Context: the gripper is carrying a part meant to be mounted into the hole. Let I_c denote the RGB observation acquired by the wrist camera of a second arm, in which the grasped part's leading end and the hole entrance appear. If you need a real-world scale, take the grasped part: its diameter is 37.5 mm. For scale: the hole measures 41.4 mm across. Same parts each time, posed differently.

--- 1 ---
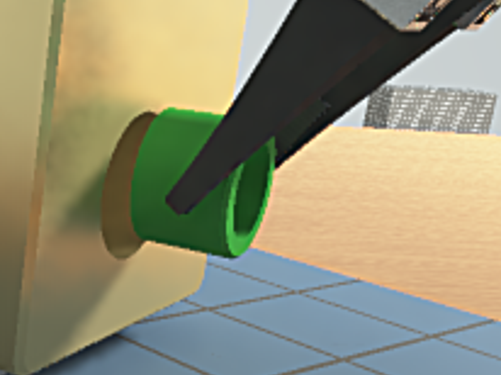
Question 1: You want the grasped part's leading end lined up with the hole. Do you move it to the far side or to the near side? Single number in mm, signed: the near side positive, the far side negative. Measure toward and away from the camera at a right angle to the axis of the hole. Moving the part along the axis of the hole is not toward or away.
6.4

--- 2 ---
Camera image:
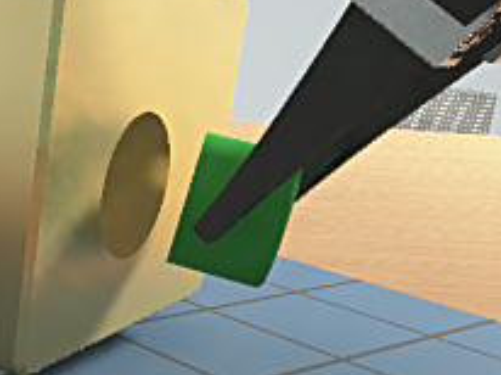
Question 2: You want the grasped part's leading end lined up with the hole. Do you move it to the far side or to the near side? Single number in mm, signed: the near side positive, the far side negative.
9.2

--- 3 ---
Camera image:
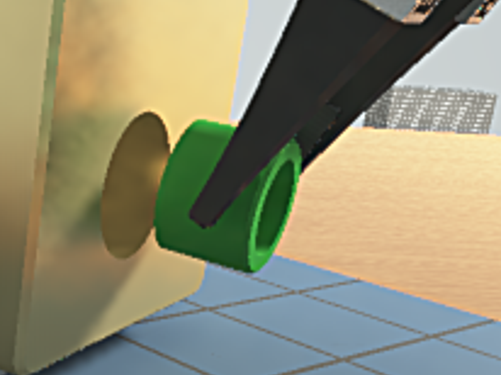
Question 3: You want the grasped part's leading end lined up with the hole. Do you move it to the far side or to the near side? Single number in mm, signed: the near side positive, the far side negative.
12.3

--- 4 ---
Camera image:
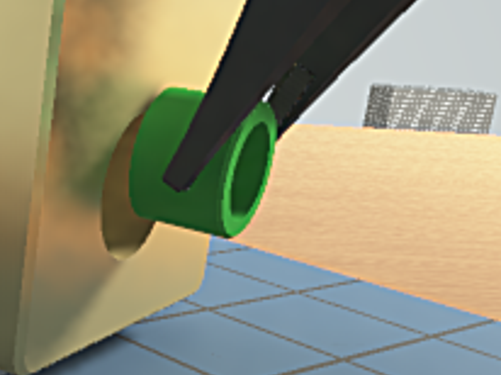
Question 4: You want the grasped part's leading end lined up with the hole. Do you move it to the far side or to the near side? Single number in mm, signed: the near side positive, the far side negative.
8.4

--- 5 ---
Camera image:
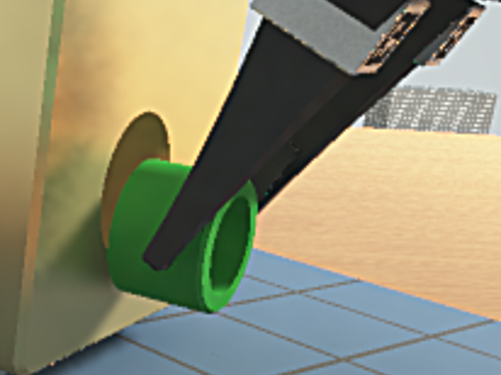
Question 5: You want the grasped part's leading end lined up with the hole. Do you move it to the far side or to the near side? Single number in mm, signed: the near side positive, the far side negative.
1.8
